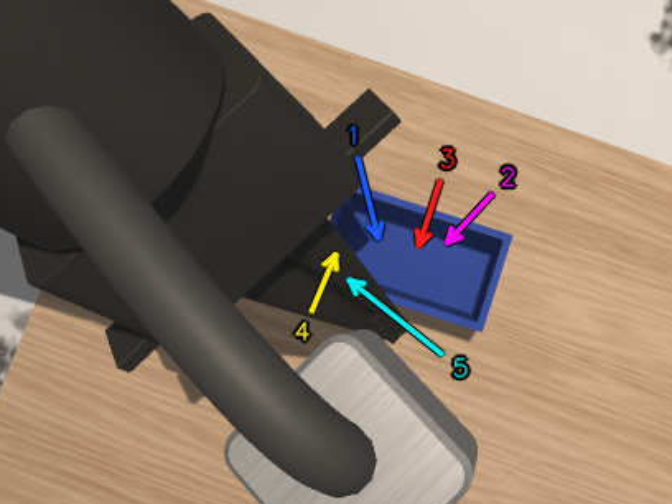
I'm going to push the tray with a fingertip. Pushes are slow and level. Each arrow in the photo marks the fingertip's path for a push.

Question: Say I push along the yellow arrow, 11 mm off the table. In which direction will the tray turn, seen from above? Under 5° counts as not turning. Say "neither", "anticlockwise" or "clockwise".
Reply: clockwise
